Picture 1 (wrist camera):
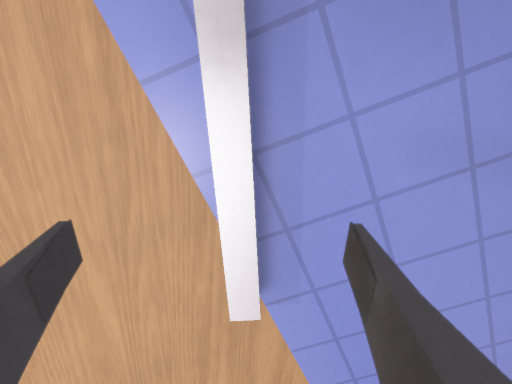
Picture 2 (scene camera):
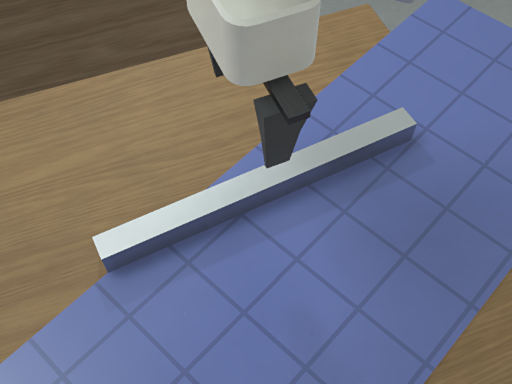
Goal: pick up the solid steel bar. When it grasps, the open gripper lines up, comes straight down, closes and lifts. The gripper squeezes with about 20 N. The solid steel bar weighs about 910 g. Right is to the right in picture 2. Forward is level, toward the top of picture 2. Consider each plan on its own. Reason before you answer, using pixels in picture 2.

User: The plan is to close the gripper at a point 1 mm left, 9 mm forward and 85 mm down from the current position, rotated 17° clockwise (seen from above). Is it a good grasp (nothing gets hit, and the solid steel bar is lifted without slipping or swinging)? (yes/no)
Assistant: Open fingertips: (244, 138) and (255, 222)
Their height above the table: 11 mm
Way in: clear.
The fingers overlap it by 11 mm from their tips.
Width at the pads: 25 mm
Once gripped, the pads press on it about 15° from head-on.
Weight: about 910 g
Center of mass: (265, 184), 12 mm horizontally from the middle of where it's gripped
That's more twist than the pads can resist.
Answer: no

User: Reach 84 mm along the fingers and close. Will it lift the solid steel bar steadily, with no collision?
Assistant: Open fingertips: (231, 149) and (272, 229)
Their height above the table: 12 mm
Way in: clear.
The fingers overlap it by 10 mm from their tips.
Width at the pads: 20 mm
Once gripped, the pads press on it head-on.
Weight: about 910 g
Center of mass: (265, 184), 12 mm horizontally from the middle of where it's gripped
The pads can hold that.
Answer: Yes.

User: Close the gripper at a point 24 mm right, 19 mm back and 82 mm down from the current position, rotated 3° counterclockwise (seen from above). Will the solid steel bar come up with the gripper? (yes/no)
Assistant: Open fingertips: (258, 168) and (309, 250)
Their height above the table: 14 mm
Way in: clear.
The fingers overlap it by 8 mm from their tips.
Width at the pads: 20 mm
Once gripped, the pads press on it head-on.
Weight: about 910 g
Center of mass: (265, 184), 1 mm horizontally from the middle of where it's gripped
The pads can hold that.
Answer: yes

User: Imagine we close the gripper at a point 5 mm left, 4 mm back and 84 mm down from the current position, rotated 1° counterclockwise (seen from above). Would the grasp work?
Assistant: Open fingertips: (224, 152) and (267, 232)
Their height above the table: 13 mm
Way in: clear.
The fingers overlap it by 9 mm from their tips.
Width at the pads: 20 mm
Once gripped, the pads press on it head-on.
Weight: about 910 g
Center of mass: (265, 184), 17 mm horizontally from the middle of where it's gripped
The pads can hold that.
Answer: Yes.

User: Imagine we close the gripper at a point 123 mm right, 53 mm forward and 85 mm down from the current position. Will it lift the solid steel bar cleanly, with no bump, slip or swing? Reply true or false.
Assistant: Open fingertips: (375, 101) and (426, 172)
Their height above the table: 11 mm
Way in: clear.
The fingers overlap it by 11 mm from their tips.
Width at the pads: 20 mm
Once gripped, the pads press on it head-on.
Weight: about 910 g
Center of mass: (265, 184), 123 mm horizontally from the middle of where it's gripped
That's more twist than the pads can resist.
Answer: false

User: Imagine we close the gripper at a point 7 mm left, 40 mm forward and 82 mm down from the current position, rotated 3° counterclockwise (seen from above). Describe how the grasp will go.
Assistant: Open fingertips: (221, 110) and (265, 181)
Their height above the table: 14 mm
Way in: a finger hits the solid steel bar at (274, 172).
Answer: A finger hits the solid steel bar on the way in.
